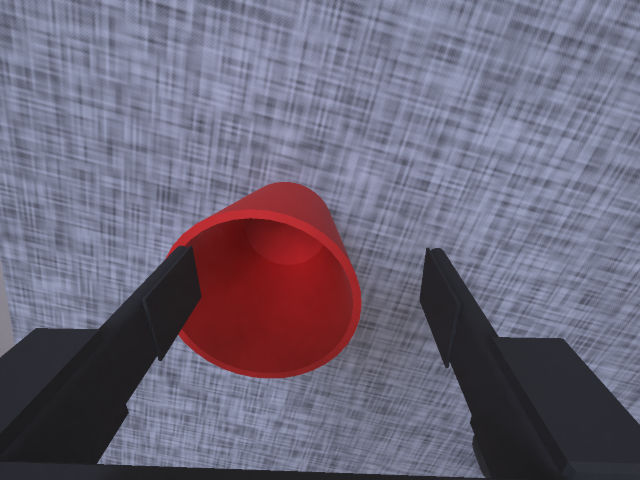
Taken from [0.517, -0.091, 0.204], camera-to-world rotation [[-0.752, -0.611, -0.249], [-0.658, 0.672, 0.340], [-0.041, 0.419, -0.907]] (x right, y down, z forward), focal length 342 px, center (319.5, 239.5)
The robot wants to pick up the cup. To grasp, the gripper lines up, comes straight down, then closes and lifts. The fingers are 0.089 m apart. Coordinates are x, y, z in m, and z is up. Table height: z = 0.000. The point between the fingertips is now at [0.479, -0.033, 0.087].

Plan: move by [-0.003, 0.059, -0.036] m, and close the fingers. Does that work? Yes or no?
No

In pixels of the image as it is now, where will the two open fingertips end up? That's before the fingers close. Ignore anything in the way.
[169, 309] and [328, 312]

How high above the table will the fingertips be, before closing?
0.051 m

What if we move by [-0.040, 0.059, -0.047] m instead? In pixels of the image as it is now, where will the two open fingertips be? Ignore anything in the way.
[228, 332] and [373, 335]

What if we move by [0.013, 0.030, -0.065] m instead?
[192, 235] and [342, 236]

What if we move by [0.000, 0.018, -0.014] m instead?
[187, 281] and [384, 284]

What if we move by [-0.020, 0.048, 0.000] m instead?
[177, 363] and [371, 367]

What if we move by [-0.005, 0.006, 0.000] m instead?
[200, 288] and [420, 291]

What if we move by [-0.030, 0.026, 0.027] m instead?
[199, 399] and [439, 406]
